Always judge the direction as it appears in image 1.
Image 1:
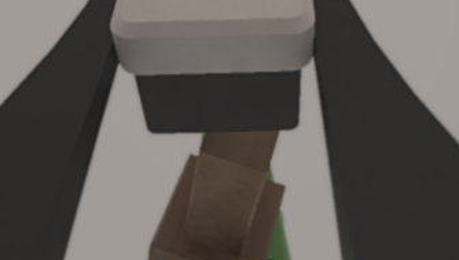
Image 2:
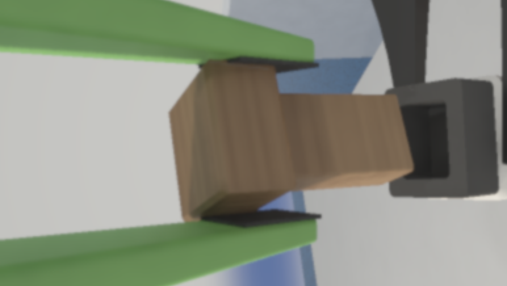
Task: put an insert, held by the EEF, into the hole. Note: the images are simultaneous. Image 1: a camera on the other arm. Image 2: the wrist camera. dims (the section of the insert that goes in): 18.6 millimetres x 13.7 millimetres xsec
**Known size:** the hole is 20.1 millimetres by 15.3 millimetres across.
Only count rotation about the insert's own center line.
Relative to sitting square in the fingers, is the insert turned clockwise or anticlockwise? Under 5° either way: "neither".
Clockwise
